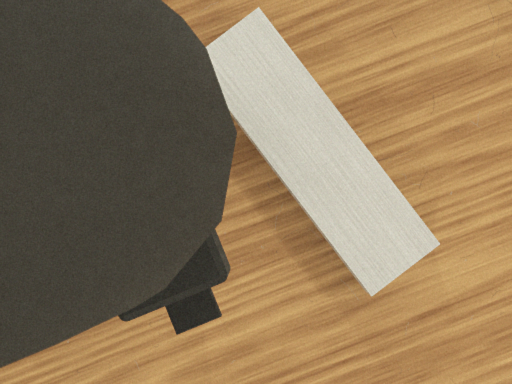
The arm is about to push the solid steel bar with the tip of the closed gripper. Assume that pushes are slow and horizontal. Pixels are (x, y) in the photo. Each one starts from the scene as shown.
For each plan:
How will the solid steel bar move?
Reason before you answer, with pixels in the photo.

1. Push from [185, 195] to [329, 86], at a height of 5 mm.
Center of mass: [313, 152]
Looking along the push, its line passes 22 mm left of the center of mass.
Pushing on the left turns it clockwise.
Answer: It slides, and turns clockwise by about 40° (seen from above).

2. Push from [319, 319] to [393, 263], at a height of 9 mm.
Center of mass: [313, 152]
Looking along the push, its line passes 68 mm right of the center of mass.
Pushing on the right turns it counterclockwise.
Answer: It slides, and turns counterclockwise by about 15° (seen from above).

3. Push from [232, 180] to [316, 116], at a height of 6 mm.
Center of mass: [313, 152]
Looking along the push, its line passes 14 mm left of the center of mass.
Pushing on the left turns it clockwise.
Answer: It slides, and turns clockwise by about 30° (seen from above).

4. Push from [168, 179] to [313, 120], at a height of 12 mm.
Center of mass: [313, 152]
Looking along the push, its line passes 15 mm left of the center of mass.
Pushing on the left turns it clockwise.
Answer: It slides, and turns clockwise by about 25° (seen from above).

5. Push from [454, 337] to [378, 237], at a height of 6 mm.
Center of mass: [313, 152]
The line of the push goes through the center of mass.
That leaves almost no lever to turn it.
Answer: It slides along with almost no turn.
